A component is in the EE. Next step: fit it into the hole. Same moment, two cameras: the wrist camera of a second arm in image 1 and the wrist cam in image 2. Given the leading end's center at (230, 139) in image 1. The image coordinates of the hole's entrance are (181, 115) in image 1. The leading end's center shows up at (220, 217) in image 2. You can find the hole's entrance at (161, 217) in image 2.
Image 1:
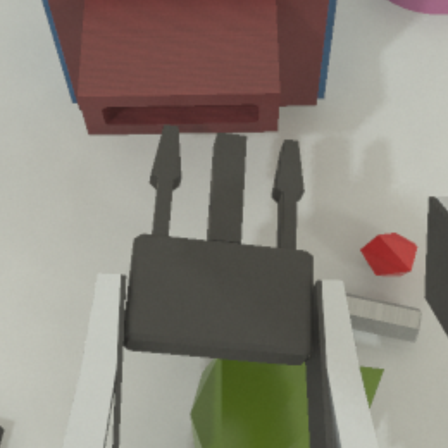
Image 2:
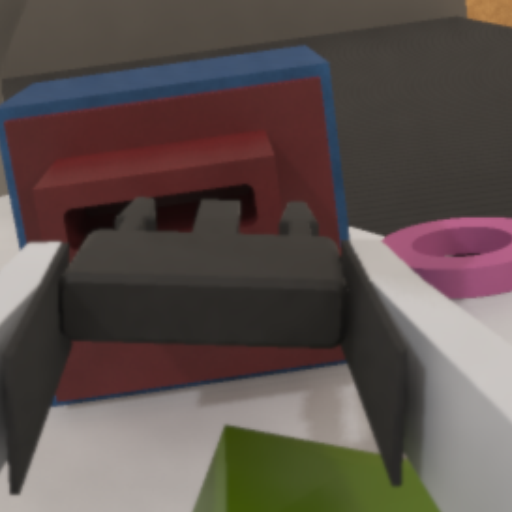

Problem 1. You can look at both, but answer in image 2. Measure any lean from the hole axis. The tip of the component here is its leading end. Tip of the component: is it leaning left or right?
Right.
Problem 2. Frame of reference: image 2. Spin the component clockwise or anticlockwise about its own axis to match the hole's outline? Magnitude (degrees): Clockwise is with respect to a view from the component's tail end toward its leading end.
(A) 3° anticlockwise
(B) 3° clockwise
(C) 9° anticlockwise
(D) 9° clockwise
C
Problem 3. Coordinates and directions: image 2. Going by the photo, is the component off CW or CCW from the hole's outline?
It's off 9° CW.
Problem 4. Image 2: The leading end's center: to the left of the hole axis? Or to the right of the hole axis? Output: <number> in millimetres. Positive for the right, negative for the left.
+10.5
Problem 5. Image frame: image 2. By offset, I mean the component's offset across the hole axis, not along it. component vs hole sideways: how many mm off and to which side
10.5 mm, right
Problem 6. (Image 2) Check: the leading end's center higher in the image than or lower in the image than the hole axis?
Higher
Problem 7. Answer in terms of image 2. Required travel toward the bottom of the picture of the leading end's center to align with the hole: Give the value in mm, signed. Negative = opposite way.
+1.6
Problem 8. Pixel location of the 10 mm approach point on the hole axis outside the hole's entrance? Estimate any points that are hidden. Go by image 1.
(180, 155)
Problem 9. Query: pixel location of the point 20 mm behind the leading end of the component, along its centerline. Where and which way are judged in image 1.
(224, 224)
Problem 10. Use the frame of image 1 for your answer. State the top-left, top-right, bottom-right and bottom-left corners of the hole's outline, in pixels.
(100, 107), (259, 104), (258, 122), (105, 125)
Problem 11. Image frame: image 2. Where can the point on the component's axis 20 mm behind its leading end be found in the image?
(214, 250)
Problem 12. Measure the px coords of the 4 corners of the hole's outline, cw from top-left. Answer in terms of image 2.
(61, 210), (253, 182), (259, 224), (69, 252)
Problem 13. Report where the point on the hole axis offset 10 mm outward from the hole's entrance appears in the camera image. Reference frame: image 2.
(158, 232)
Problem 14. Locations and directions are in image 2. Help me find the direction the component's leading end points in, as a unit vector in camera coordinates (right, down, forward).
[0.02, -0.22, 0.98]
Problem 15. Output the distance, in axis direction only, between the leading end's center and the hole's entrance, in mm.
6.5 mm
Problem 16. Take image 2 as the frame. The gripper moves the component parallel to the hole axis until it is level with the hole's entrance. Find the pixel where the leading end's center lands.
(220, 208)
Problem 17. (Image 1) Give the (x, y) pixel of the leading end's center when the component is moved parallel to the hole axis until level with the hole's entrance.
(229, 113)
